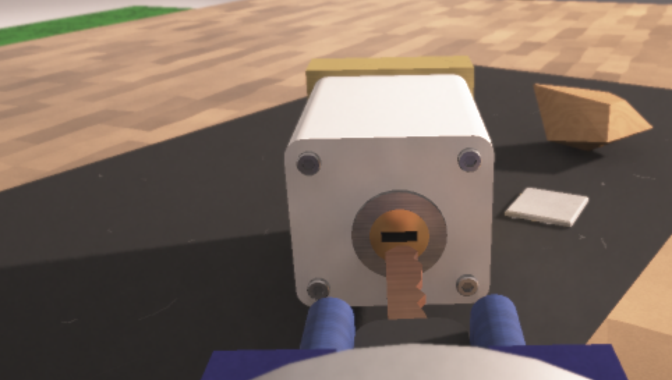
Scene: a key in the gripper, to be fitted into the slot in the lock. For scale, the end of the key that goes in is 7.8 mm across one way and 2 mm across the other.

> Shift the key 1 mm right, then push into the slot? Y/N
No. That move goes the wrong way. Shift the key 1 mm left. Then push it straight in.
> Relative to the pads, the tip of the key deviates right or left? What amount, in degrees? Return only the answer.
3° left
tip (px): (402, 249)
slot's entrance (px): (399, 236)
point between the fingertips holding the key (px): (412, 338)
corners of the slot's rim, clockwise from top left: (380, 231), (417, 231), (417, 241), (381, 242)
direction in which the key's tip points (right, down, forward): [-0.05, -0.39, 0.92]
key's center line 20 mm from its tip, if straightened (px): (404, 295)
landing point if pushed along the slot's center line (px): (402, 236)
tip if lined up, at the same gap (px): (399, 249)
